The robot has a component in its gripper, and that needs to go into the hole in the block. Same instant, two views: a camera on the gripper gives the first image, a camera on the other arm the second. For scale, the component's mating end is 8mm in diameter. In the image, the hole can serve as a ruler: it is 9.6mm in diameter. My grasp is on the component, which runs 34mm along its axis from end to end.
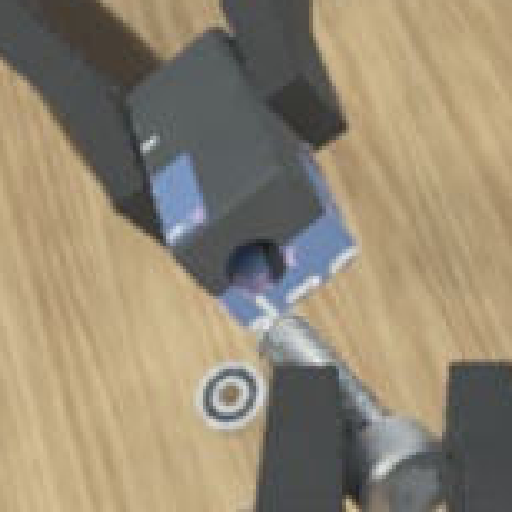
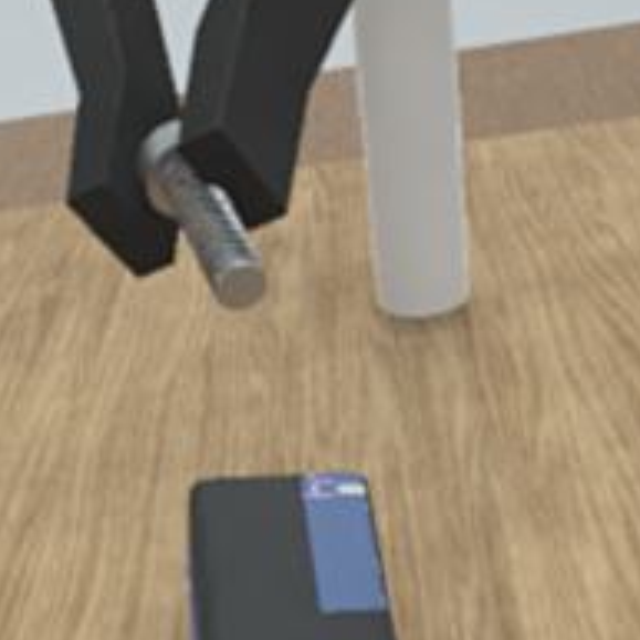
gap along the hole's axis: 33.9 mm
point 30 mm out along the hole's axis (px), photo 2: (267, 363)
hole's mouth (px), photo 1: (257, 266)
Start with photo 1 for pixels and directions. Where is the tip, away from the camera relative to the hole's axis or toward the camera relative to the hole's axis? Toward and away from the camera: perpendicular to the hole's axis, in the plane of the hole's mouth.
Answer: toward
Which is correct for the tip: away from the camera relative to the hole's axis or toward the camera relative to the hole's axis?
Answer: toward
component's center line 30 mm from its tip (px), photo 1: (393, 468)
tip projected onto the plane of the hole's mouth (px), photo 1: (234, 208)
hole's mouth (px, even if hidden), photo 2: (290, 528)
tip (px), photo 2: (241, 287)
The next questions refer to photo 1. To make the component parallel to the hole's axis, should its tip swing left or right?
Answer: right
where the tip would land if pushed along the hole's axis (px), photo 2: (267, 475)
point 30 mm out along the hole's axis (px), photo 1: (300, 380)
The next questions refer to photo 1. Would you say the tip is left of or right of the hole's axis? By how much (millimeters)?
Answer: left, 0.2 mm
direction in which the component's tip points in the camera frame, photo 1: [-0.44, -0.51, 0.74]
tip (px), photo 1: (282, 337)
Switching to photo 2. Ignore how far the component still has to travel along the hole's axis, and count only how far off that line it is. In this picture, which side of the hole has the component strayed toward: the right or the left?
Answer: It has strayed toward the left.
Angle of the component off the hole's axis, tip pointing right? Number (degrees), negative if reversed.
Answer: 12
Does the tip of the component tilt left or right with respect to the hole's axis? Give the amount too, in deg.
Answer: right, 12 degrees
